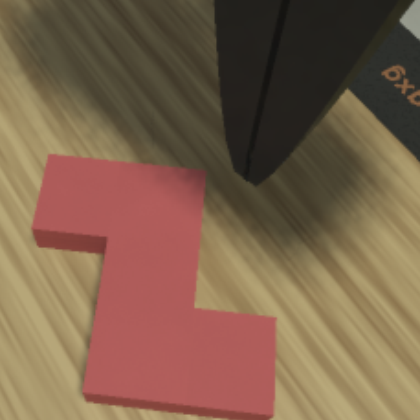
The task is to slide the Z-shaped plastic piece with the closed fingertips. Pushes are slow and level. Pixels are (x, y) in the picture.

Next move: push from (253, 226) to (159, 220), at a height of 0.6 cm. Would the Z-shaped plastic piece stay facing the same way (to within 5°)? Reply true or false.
false
